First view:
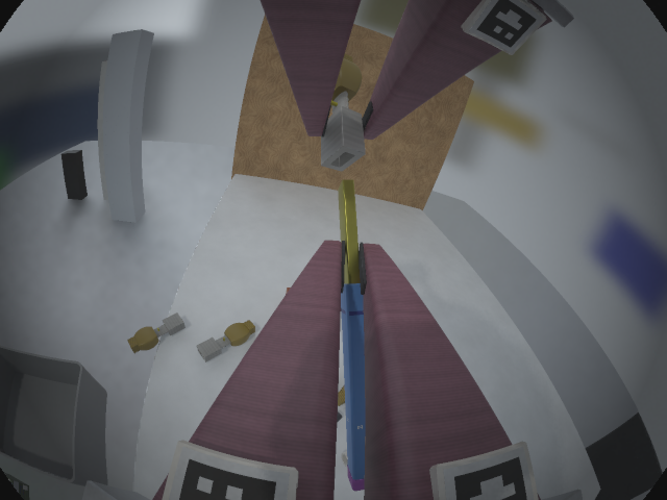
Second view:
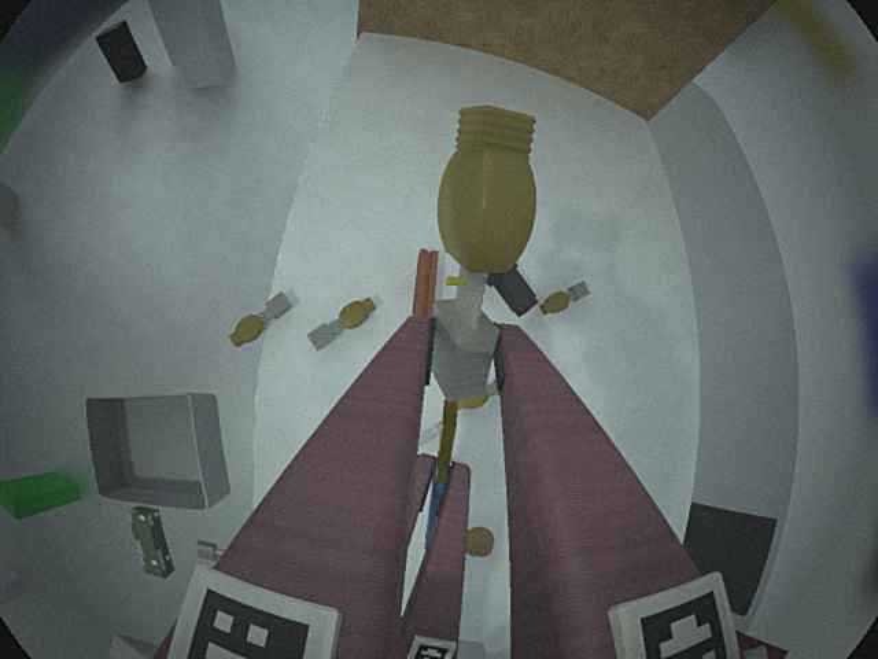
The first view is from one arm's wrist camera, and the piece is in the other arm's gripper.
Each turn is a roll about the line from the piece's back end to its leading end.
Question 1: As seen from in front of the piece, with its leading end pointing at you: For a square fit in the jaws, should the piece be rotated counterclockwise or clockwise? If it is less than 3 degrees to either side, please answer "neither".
counterclockwise
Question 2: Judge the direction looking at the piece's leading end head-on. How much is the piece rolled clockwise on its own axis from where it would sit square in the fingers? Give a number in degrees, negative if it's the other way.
+22
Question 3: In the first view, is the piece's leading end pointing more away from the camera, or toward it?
toward
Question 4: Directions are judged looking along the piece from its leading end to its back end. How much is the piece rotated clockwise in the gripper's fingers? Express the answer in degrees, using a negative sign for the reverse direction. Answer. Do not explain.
+22
